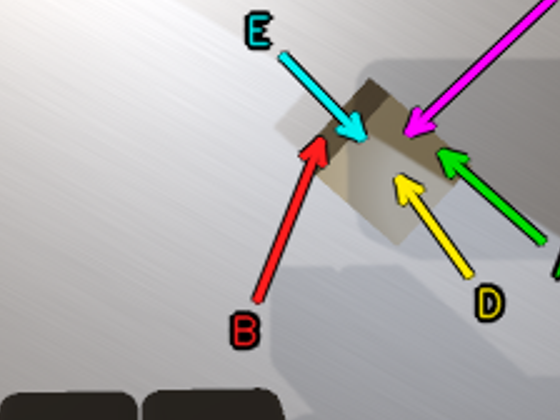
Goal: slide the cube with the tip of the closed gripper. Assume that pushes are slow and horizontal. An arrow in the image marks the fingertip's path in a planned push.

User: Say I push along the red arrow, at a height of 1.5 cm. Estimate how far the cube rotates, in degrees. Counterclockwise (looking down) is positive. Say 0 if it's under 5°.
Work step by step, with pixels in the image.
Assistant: The push goes from [257, 299] to [320, 141].
In the image, it goes mostly up.
The center of mass is at [382, 159].
The push's line passes left of the center of mass.
Pushing up, left of the center of mass, turns it clockwise.
Answer: -48
